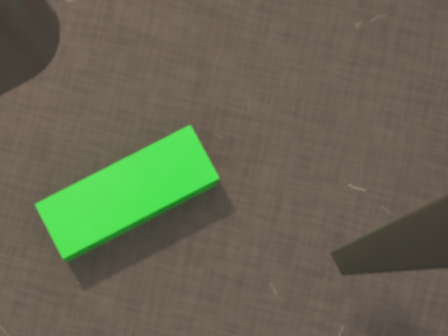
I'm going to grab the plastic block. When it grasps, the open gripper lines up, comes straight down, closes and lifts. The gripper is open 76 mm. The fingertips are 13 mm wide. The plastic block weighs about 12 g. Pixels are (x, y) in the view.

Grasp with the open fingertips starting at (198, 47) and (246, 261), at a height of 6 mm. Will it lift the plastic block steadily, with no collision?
No
